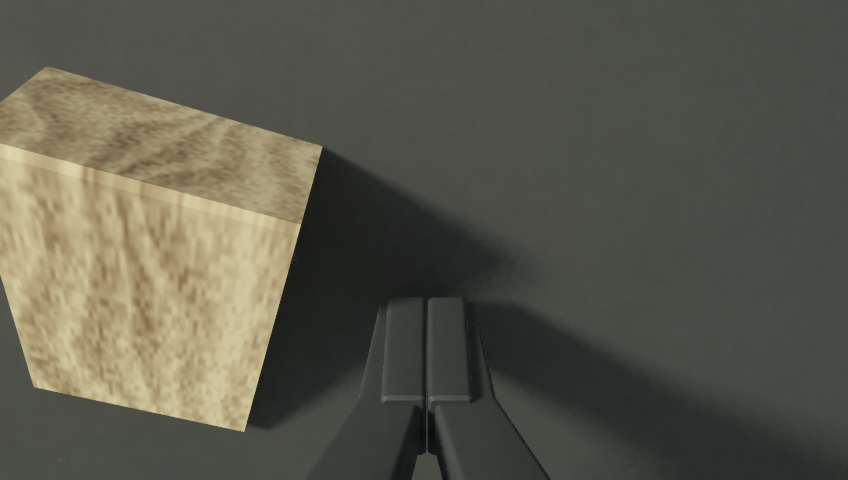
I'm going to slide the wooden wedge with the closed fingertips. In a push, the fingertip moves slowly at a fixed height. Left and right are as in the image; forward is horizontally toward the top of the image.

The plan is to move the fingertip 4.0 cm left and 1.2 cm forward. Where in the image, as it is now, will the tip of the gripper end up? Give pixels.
(191, 271)

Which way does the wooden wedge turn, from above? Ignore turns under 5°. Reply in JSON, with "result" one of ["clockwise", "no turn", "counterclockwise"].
{"result": "no turn"}
